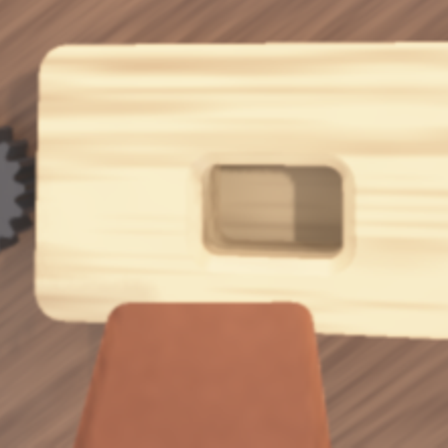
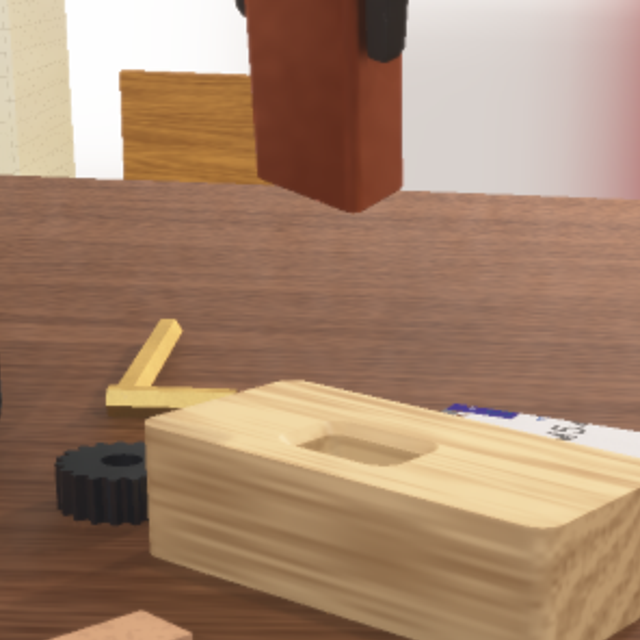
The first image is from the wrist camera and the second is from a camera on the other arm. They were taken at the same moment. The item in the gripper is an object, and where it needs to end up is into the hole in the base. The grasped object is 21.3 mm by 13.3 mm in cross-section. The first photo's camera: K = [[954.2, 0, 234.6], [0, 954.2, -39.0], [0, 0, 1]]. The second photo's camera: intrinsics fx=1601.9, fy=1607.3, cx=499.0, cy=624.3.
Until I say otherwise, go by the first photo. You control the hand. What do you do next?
Tilt the object's tail end 10° left and 15° up in the image, pivoting on its leading end. Move the object 1 mm left and 9 mm up in the image. Then guide it straight in.
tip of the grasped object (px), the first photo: (210, 360)
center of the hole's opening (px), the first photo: (269, 212)
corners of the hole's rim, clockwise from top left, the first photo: (198, 164), (341, 166), (343, 263), (198, 258)
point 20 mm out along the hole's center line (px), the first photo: (246, 235)
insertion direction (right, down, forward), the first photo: [0.18, 0.11, 0.98]
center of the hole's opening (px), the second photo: (358, 442)
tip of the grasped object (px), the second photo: (329, 181)
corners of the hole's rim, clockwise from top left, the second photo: (283, 438), (334, 422), (433, 446), (384, 464)
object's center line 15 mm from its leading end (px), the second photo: (326, 89)
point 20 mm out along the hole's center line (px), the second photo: (359, 328)
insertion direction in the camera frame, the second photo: [-0.04, 0.92, 0.39]
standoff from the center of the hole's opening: 45 mm
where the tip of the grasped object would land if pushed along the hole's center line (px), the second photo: (329, 453)
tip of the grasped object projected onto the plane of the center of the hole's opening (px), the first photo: (273, 271)

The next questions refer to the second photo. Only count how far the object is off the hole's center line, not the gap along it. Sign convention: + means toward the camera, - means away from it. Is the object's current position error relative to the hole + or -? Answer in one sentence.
The error is +.

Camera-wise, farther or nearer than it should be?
Nearer

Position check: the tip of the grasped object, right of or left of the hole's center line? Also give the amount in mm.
5 mm left
